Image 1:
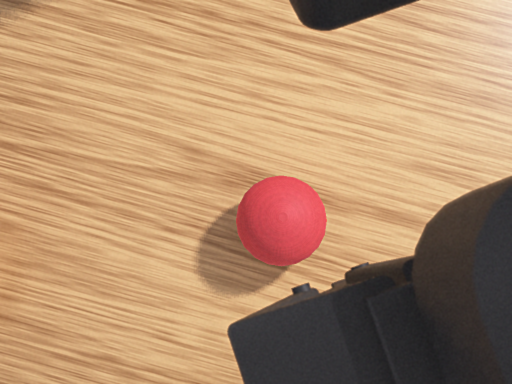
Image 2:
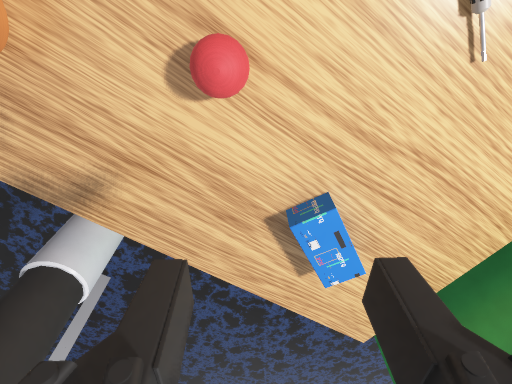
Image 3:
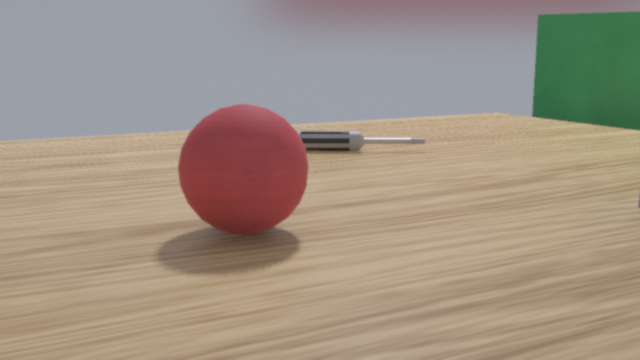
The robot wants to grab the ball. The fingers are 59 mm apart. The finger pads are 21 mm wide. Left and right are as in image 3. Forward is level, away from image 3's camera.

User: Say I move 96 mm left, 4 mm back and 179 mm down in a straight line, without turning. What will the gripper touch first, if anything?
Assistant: Nothing
